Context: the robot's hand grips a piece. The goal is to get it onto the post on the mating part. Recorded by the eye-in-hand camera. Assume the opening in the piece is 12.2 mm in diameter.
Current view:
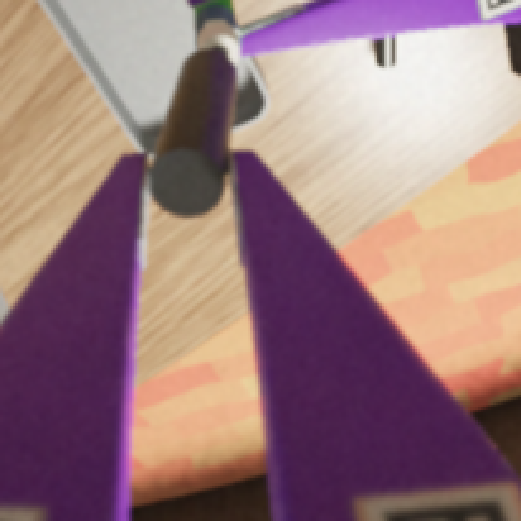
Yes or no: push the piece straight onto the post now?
No. Swing the piece's rear end 6.1° right and 2.6° away from the camera, pivoting on its leading end. Move the piece 3.2 mm right. Then slide it straight on.
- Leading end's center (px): (208, 75)
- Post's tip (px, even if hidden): (220, 62)
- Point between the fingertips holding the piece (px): (188, 161)
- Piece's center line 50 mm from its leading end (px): (188, 174)
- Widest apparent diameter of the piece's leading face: 59 px
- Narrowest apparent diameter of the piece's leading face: 55 px
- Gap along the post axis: 6.8 mm
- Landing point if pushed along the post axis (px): (207, 64)
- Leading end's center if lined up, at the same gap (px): (222, 73)
